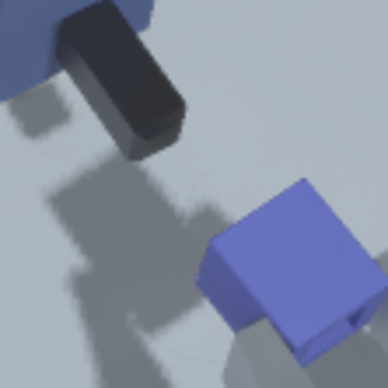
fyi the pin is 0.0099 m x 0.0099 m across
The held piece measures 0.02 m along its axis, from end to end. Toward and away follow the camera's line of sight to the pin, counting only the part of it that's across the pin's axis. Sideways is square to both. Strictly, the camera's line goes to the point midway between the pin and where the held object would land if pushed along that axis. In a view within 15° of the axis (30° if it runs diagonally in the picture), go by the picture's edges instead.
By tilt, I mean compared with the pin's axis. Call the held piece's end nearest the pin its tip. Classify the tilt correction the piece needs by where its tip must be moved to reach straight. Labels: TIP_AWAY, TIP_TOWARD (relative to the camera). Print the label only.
TIP_AWAY

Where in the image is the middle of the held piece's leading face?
(248, 230)

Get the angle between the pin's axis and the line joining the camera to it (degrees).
71°

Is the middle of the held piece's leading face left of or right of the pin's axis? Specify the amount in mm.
right, 2.8 mm

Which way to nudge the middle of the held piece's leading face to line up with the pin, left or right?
left

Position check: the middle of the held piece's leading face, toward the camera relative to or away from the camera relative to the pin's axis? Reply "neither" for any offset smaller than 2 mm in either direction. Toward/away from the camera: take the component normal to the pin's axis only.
toward

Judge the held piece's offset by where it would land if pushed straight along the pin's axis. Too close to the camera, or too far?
Too close.

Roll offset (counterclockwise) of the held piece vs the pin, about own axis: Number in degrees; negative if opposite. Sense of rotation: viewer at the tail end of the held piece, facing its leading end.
1

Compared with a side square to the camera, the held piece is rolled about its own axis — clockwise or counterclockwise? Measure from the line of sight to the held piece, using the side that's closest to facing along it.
clockwise

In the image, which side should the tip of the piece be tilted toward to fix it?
Right

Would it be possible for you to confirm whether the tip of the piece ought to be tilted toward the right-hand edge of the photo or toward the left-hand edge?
It ought to be tilted toward the right-hand edge.

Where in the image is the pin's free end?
(163, 141)

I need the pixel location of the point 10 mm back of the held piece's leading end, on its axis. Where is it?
(290, 282)

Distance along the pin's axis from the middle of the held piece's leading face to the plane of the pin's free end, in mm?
21.1 mm

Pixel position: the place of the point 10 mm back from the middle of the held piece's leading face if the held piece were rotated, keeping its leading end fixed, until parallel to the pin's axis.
(287, 284)

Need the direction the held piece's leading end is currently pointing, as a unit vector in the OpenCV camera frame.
[-0.56, -0.73, 0.39]

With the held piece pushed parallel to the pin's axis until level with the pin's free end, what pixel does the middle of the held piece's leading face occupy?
(170, 120)

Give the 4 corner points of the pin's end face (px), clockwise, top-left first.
(147, 141), (183, 122), (178, 141), (143, 160)
